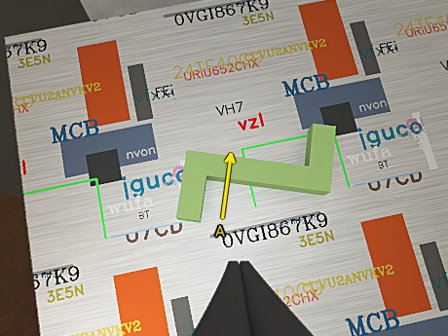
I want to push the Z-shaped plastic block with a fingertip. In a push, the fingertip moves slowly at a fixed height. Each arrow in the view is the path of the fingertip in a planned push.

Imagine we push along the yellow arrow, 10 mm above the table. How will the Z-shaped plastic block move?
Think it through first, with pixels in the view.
The push goes from (222, 217) to (231, 154).
In the view, it goes mostly up.
The center of mass is at (256, 173).
The push's line passes left of the center of mass.
Pushing up, left of the center of mass, turns it clockwise.
Answer: It slides, and turns clockwise by about 20° (seen from above).
